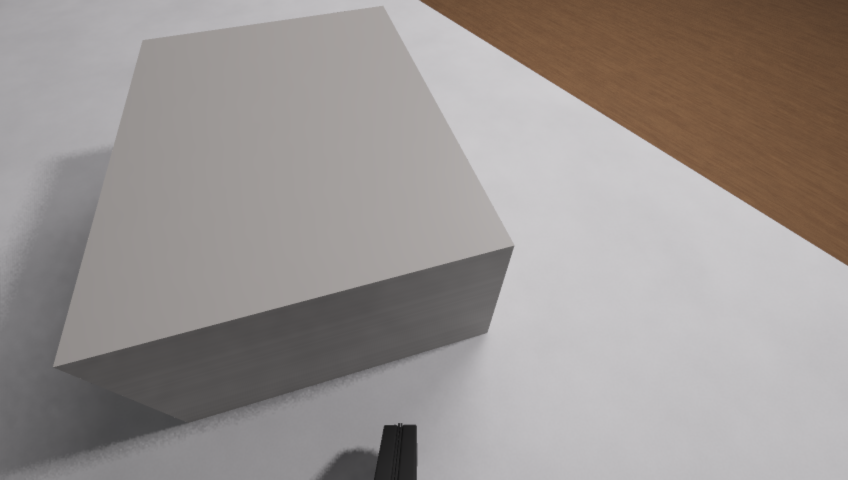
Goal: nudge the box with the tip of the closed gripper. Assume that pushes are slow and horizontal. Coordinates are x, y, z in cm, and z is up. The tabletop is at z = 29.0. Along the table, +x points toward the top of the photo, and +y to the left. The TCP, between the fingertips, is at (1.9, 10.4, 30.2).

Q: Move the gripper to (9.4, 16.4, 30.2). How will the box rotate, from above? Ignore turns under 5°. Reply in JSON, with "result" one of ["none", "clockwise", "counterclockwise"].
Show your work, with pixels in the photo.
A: The push goes from (400, 438) to (285, 271).
In the photo, it goes mostly up.
The center of mass is at (303, 176). Projected to the push's height, it's at (314, 207).
The push's line passes left of the center of mass.
Pushing up, left of the center of mass, turns it clockwise.
Answer: {"result": "clockwise"}

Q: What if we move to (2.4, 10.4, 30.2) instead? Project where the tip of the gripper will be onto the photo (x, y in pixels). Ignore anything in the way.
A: (401, 425)
